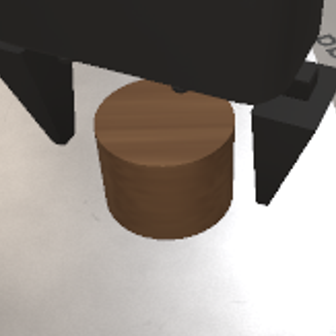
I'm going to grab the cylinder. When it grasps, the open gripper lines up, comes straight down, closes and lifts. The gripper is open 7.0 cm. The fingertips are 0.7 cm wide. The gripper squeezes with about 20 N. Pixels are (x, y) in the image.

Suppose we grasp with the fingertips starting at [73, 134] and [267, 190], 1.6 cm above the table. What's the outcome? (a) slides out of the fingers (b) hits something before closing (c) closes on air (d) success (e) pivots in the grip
d
